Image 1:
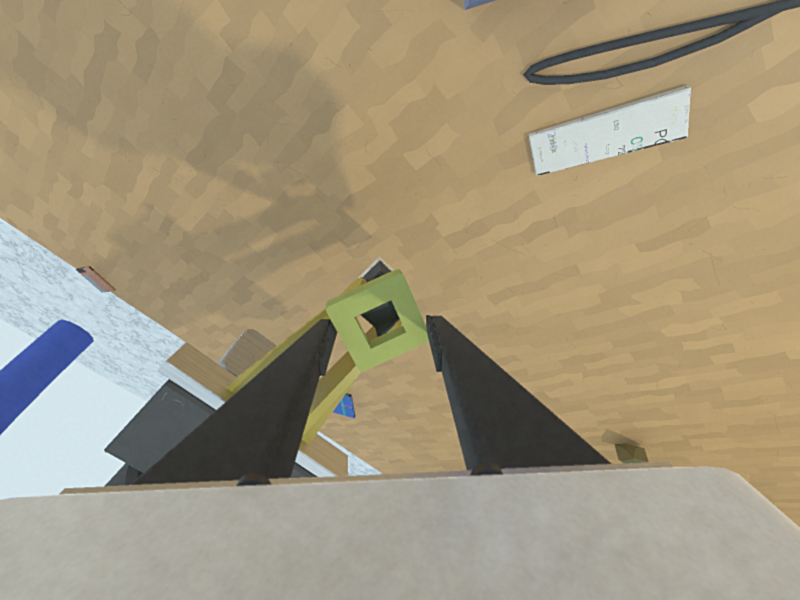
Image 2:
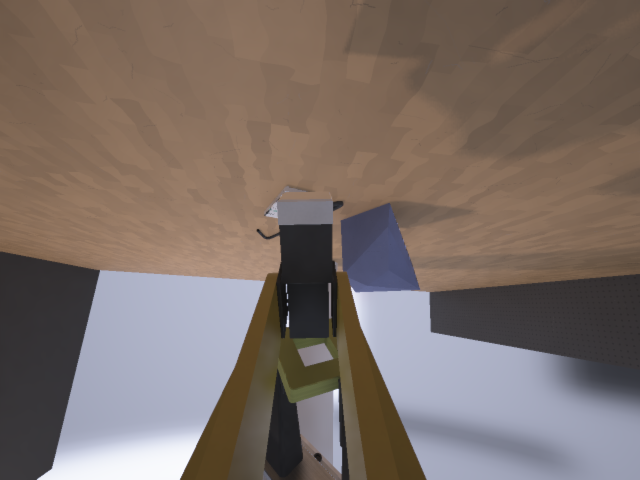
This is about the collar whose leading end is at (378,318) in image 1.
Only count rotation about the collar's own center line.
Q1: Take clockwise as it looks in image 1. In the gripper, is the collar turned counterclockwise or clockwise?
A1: counterclockwise
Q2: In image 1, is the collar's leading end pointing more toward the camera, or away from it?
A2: away
